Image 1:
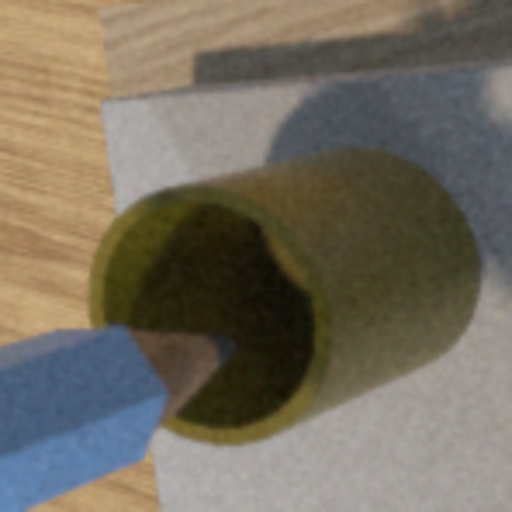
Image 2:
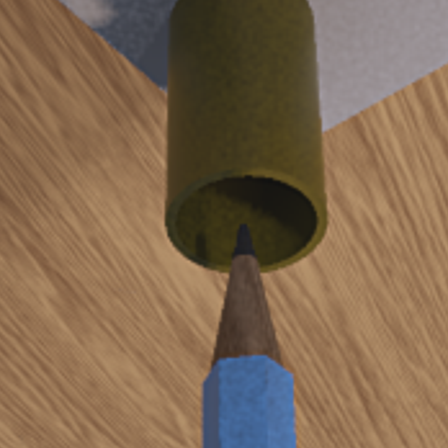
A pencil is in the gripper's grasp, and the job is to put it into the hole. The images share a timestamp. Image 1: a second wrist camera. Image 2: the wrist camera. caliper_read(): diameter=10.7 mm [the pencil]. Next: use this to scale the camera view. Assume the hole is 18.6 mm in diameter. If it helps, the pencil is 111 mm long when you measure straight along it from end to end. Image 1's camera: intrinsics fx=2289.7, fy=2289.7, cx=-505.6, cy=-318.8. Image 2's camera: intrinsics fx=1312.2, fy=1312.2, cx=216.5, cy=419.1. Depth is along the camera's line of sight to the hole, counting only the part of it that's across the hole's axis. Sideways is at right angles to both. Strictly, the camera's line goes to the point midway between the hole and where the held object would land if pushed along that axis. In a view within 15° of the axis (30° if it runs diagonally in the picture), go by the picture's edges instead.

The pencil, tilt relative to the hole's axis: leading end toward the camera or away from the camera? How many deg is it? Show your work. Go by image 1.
If it were straight, the pencil would be seen about 25° from end-on
It's seen about 25° from end-on
Its rear end leans 25 - 25 = 0°
Final answer: 0°

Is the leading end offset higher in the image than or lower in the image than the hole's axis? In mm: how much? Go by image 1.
2.8 mm lower

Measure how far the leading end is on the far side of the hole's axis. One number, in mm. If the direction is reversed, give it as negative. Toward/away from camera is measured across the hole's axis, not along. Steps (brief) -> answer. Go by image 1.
Image 1: leading end at [229, 345], hole at [205, 314]
Image 2: leading end at [243, 226], hole at [246, 224]
Let g be the gap along the axis, d the offset away from image 1's camera, and s the offset downward in image 1
s ≈ 2.8 mm
In image 1 it looks -0.8 mm out along the axis: 0.43 g + 0.9 d - 0.01 s = -0.8
In image 2 it looks 0.3 mm out along the axis: 0.76 g + 0.38 d - 0.52 s = 0.3
Solving: g = 3.6 mm, d = -2.6 mm
Final answer: -2.6
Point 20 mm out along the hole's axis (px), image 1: [97, 351]
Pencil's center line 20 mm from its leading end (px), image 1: [119, 385]
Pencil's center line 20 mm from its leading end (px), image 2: [246, 356]
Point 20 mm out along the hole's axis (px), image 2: [249, 350]
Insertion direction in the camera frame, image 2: [-0.01, -0.85, 0.53]
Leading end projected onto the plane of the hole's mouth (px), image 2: [243, 205]
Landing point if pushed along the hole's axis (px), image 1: [246, 338]
